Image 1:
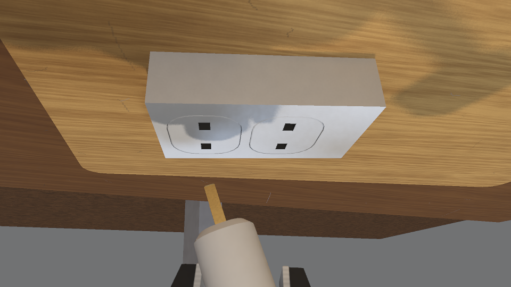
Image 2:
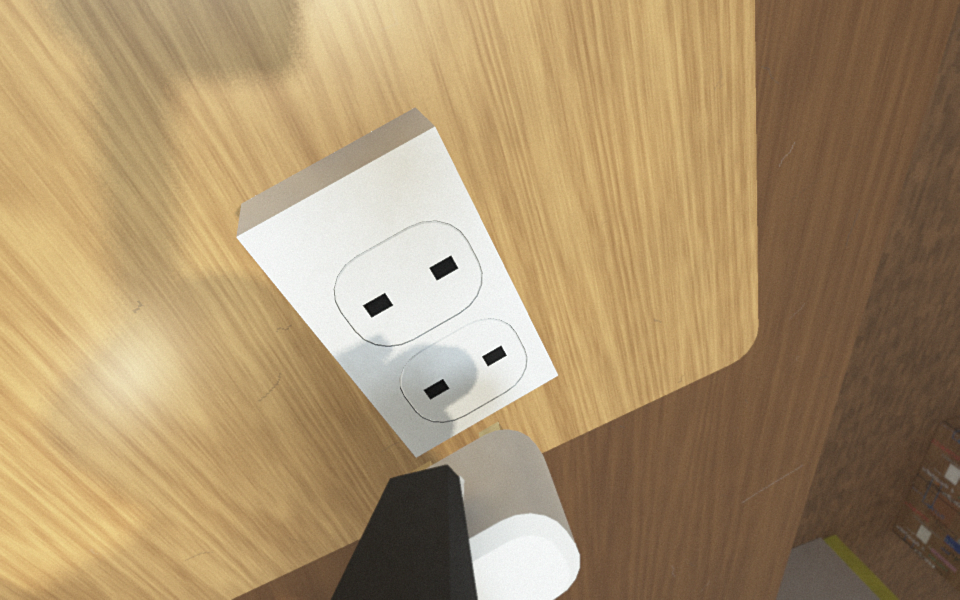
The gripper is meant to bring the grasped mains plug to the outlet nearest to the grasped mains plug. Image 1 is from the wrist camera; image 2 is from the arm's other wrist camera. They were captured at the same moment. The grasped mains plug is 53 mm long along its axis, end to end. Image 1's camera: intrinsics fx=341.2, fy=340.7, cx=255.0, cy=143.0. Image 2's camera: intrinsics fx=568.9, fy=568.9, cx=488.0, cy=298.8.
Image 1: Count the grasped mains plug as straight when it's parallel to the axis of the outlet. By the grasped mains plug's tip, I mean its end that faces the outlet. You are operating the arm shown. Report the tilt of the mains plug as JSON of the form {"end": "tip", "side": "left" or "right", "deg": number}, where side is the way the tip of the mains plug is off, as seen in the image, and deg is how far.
{"end": "tip", "side": "left", "deg": 17}

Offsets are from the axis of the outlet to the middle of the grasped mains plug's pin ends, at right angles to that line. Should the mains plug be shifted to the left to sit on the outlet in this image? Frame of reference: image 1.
Yes

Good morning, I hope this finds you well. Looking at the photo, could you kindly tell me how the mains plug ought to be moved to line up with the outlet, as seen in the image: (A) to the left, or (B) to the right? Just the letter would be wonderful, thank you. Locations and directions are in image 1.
A

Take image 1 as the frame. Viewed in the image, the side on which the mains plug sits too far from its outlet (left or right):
Right

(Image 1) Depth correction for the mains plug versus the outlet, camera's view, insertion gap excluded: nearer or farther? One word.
farther

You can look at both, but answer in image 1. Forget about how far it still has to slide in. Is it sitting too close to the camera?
Yes

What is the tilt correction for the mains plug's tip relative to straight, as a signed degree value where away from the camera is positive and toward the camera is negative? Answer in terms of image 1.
-6°

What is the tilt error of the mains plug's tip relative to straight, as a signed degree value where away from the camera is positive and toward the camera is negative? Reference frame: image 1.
+6°

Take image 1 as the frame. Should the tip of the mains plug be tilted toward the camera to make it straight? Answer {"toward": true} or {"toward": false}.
{"toward": true}

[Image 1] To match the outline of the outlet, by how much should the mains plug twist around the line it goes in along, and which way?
Clockwise, 3°.

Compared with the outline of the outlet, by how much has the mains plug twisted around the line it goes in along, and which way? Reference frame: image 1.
Anticlockwise, 3°.
